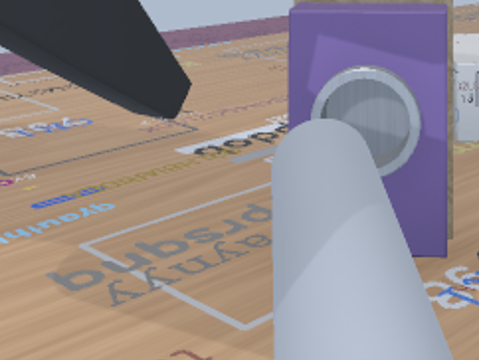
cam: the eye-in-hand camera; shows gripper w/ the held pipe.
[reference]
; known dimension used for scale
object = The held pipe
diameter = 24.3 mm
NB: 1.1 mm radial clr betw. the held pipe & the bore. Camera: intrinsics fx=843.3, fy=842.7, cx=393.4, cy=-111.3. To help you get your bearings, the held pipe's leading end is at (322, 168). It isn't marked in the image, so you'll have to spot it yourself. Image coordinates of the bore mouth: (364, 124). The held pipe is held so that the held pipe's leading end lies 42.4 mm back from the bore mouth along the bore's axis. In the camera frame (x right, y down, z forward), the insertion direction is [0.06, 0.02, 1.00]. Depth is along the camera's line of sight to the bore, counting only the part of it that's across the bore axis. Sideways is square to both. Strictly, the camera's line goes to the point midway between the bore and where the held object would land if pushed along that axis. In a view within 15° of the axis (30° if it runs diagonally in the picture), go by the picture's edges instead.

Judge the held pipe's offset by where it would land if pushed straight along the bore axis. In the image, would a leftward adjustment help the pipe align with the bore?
No

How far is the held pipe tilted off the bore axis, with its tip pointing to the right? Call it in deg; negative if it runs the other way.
-11

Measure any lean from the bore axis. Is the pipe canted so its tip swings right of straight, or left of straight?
Left

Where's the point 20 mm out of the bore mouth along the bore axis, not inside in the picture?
(357, 143)

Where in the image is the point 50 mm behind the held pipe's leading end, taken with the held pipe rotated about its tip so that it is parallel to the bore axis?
(282, 254)

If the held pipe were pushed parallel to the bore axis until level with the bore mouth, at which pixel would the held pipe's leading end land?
(343, 123)
